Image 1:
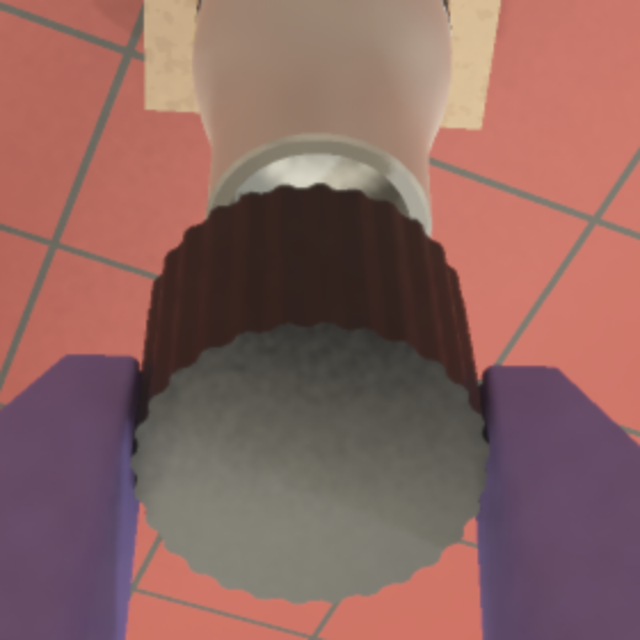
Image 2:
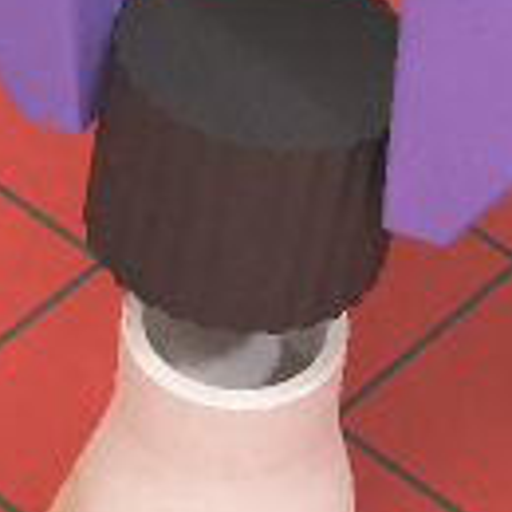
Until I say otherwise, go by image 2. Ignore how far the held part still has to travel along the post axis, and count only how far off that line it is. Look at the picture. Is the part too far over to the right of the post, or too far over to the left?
left

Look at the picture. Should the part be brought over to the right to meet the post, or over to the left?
right

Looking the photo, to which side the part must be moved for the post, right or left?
Right

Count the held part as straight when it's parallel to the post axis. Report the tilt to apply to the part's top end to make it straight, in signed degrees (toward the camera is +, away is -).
+6.9°

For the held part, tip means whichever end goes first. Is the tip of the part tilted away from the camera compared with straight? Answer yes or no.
no

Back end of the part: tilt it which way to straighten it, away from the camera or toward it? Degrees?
Toward the camera, 6.9°

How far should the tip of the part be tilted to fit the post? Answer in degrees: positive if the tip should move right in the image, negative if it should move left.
+3.9°
